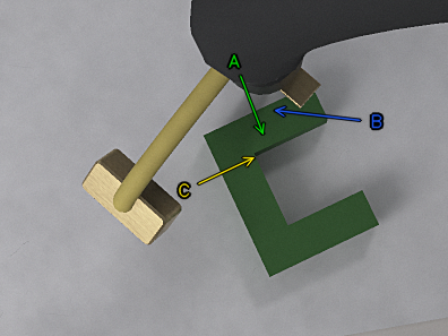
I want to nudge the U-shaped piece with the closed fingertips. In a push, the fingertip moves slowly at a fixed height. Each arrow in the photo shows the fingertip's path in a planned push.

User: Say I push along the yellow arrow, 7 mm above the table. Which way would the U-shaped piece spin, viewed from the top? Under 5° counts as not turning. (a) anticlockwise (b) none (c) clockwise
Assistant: c
